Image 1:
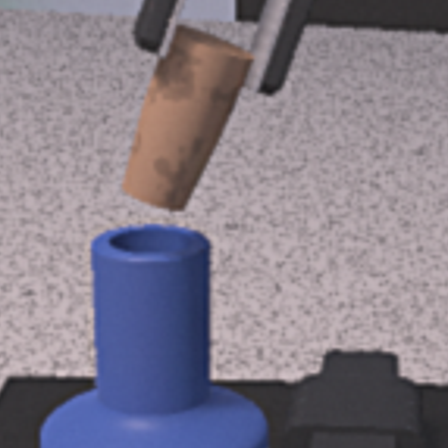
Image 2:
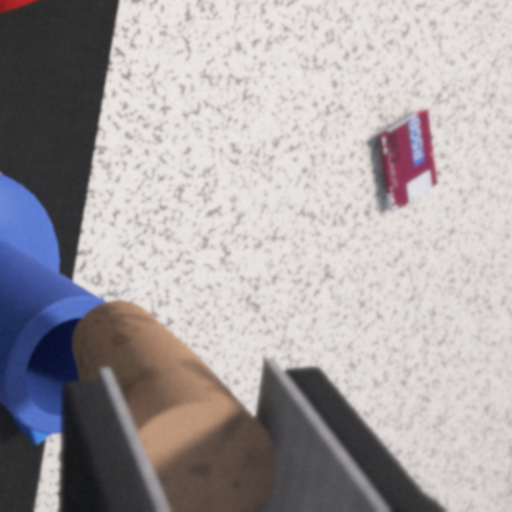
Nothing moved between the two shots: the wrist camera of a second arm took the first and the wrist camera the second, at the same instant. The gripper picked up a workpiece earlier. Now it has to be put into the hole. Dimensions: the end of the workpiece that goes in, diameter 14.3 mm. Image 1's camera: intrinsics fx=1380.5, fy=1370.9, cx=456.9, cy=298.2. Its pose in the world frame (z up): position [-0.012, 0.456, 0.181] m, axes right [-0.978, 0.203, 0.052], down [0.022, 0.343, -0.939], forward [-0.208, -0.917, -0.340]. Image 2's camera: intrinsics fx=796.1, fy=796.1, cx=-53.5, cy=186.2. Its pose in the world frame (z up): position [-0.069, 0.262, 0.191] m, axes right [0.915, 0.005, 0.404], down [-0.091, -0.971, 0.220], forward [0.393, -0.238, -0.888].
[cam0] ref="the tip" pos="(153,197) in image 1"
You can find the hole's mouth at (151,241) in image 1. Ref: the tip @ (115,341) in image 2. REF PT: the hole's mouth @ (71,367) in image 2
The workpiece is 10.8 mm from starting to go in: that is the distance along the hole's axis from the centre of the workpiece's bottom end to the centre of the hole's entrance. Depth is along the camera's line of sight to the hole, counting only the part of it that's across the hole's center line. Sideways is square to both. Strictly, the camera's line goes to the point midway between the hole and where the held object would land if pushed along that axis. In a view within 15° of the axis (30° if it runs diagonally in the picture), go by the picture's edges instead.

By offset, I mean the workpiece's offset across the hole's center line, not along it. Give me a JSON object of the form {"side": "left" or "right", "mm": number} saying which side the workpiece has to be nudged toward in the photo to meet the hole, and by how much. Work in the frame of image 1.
{"side": "left", "mm": 0.6}

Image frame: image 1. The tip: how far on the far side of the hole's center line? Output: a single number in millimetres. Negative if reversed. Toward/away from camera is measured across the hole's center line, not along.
-8.8

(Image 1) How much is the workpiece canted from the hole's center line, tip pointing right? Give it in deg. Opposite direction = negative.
-21

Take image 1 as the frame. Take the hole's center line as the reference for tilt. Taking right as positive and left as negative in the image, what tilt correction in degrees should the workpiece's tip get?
21°
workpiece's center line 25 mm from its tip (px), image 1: (203,65)
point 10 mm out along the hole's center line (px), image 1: (149,188)
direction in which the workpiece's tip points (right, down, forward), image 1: [-0.39, 0.89, 0.24]
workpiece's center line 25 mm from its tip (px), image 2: (181,448)
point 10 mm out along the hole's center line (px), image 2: (112,398)
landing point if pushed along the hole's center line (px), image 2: (70,311)
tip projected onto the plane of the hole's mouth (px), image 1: (155,255)

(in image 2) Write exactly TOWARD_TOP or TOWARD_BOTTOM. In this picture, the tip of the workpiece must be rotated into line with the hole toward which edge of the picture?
TOWARD_BOTTOM

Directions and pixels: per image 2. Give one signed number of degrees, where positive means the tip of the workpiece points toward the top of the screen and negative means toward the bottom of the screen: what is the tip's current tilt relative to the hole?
13
